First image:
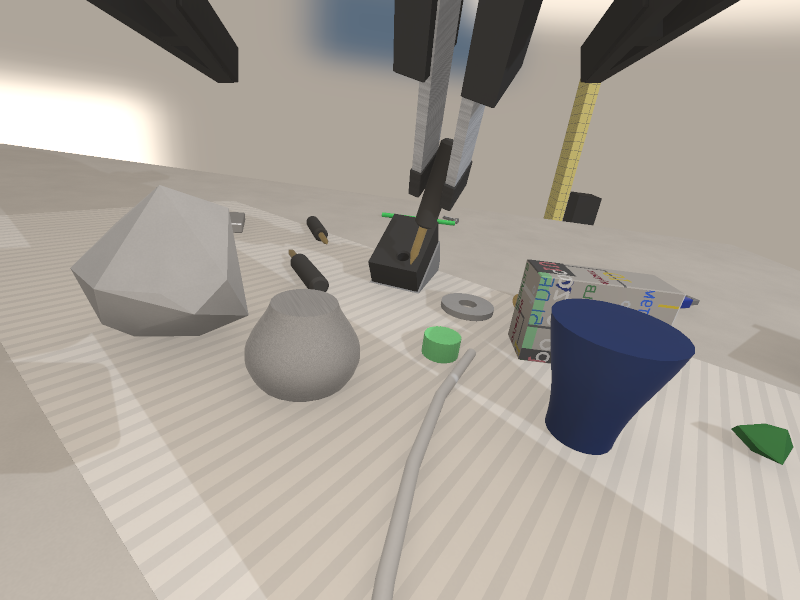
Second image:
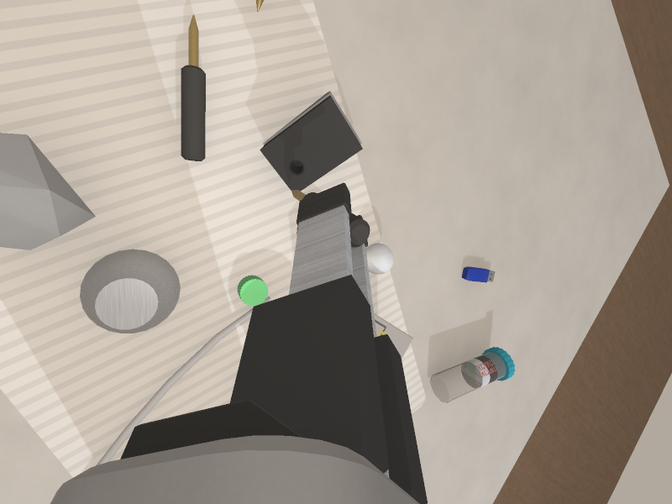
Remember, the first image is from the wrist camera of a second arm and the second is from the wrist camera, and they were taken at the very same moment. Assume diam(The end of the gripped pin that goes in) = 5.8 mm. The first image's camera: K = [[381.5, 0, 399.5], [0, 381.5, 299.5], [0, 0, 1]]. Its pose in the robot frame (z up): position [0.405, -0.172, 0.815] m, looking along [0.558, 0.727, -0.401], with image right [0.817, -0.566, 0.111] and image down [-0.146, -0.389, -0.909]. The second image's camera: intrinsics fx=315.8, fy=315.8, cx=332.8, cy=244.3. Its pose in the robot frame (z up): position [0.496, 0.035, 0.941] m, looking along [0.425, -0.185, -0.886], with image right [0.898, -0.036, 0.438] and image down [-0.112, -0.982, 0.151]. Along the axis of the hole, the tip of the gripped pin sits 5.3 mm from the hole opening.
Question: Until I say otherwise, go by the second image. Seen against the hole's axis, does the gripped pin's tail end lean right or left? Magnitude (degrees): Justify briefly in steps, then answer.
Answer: Leading end at [291, 190]
50 mm back along its center line: [324, 212]
If it were straight, that would be at [283, 219]
The difference has a component of 37.2 px right
At about 1.81 px/mm, that's 37.2 / 1.81 = 20.6 mm
Its tail end leans asin(20.6 / 50) = 24° that way, so its leading end points left
Final answer: right, 24 degrees
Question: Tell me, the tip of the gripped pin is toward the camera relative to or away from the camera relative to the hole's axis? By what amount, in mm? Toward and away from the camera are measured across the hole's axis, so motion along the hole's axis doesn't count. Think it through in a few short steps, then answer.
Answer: The second image: leading end at [291, 190], hole at [296, 167]
The first image: leading end at [410, 264], hole at [403, 255]
Let g be the gap along the axis, d the offset away from the second image's camera, and s the offset to the right in the second image
s ≈ 1.4 mm
In the second image it looks 15.7 mm out along the axis: 0.26 g + 0.97 d - 0.01 s = 15.7
In the first image it looks -6.3 mm out along the axis: 0.7 g - 0.69 d + 0.17 s = -6.3
Solving: g = 5.2 mm, d = 14.8 mm
Final answer: away, 14.8 mm
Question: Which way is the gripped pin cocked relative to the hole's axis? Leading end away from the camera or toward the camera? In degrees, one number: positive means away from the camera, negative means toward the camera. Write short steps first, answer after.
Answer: Leading end at [291, 190]
50 mm back along its center line: [324, 212]
If it were straight, that would be at [283, 219]
The difference has a component of 15.3 px toward the camera
At about 1.66 px/mm, that's 15.3 / 1.66 = 9.2 mm
Its tail end leans asin(9.2 / 50) = 11° that way, so its leading end points away from the camera
Final answer: 11
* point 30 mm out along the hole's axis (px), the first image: [400, 225]
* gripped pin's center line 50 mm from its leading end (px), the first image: [433, 198]
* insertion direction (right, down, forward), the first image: [0.07, 0.61, 0.79]
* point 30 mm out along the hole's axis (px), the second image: [292, 180]
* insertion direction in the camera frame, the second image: [-0.03, -0.47, 0.88]
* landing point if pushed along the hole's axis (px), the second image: [292, 188]
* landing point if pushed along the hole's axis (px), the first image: [411, 269]
